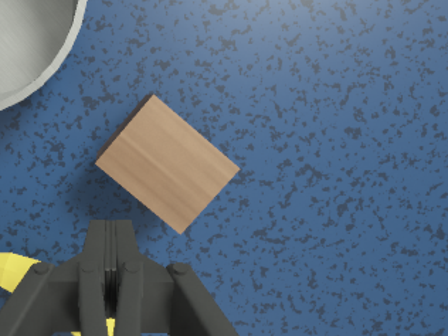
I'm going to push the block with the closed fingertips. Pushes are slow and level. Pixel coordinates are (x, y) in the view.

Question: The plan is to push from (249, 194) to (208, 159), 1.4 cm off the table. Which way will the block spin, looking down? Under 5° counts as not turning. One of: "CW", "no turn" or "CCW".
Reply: CCW
